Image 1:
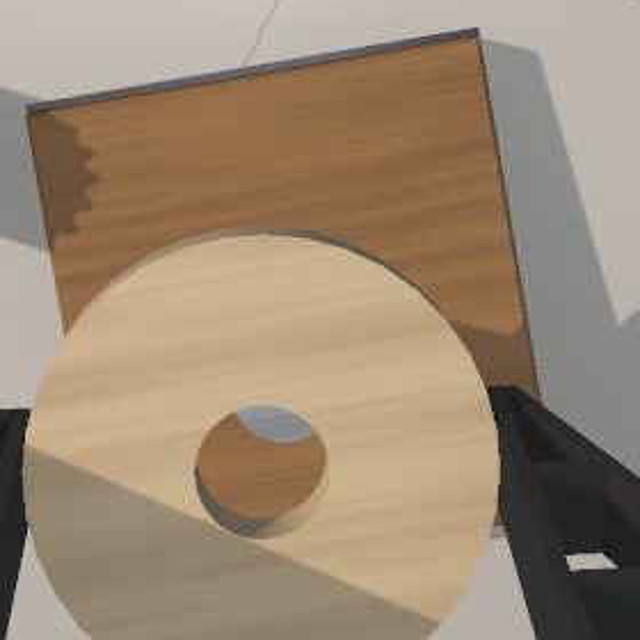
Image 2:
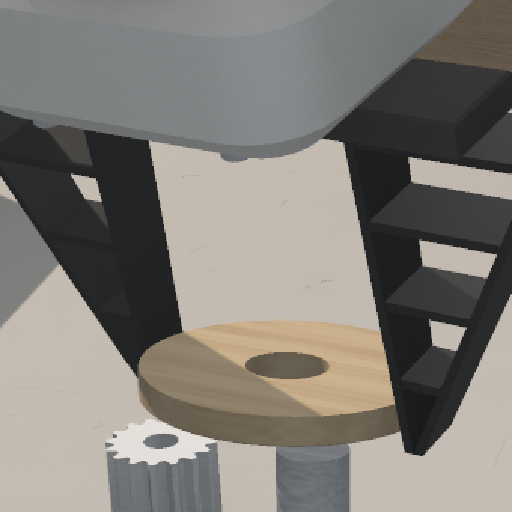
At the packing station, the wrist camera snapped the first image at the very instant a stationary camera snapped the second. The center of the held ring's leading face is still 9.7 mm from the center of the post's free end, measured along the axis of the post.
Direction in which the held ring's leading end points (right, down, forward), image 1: [-0.03, -0.03, 1.00]
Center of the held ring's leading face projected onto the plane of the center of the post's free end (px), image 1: (262, 420)
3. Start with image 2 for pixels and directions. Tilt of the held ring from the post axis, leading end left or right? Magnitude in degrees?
1.2 deg left
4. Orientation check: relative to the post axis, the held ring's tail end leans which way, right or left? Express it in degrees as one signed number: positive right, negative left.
1.2
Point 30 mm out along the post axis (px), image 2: (311, 269)
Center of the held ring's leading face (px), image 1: (261, 453)
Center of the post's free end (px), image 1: (283, 389)
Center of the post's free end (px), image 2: (312, 449)
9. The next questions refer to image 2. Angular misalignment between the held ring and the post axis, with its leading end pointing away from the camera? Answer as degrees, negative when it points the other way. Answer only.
0.9
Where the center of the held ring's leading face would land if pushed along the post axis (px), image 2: (287, 452)
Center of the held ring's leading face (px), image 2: (286, 394)
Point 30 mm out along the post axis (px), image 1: (286, 501)
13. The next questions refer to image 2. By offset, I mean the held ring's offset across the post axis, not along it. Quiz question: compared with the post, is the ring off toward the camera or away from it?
Toward it
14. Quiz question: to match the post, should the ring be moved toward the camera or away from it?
Away from it
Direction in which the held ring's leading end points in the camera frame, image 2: [0.01, 0.97, 0.23]
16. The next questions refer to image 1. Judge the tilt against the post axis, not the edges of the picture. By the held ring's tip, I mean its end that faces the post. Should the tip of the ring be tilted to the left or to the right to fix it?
The tip should be tilted to the right.
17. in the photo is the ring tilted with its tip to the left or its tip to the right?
left
